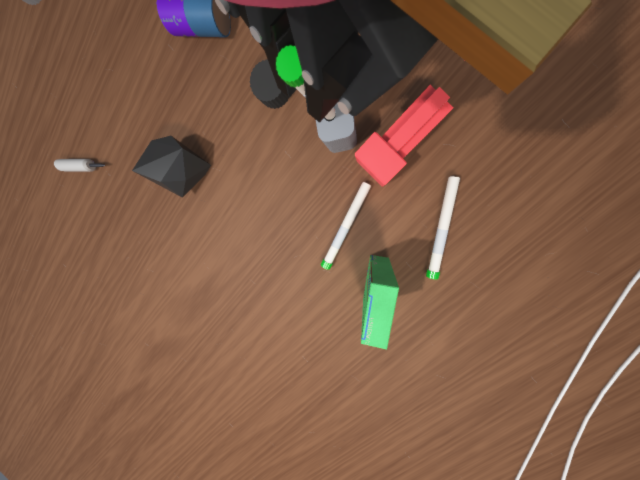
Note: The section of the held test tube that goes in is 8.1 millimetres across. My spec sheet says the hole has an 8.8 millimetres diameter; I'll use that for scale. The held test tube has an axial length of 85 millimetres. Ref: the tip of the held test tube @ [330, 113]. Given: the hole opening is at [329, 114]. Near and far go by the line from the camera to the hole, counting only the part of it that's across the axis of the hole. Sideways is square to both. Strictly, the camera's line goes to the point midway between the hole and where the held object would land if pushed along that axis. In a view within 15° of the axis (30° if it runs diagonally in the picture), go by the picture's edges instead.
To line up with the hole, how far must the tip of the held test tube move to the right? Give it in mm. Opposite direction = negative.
-1

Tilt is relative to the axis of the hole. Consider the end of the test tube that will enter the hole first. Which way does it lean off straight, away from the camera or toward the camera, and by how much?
Away from the camera, 8°

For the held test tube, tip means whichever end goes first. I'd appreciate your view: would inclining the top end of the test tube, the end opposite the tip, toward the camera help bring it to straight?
No

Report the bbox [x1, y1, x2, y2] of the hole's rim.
[323, 107, 335, 121]

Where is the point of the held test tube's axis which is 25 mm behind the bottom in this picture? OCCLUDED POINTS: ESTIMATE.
[323, 104]

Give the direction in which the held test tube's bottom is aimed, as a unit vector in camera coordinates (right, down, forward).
[0.20, -0.33, 0.92]

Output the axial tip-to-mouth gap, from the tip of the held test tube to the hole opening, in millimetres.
2

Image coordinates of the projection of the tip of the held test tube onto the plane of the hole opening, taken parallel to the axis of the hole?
[330, 114]
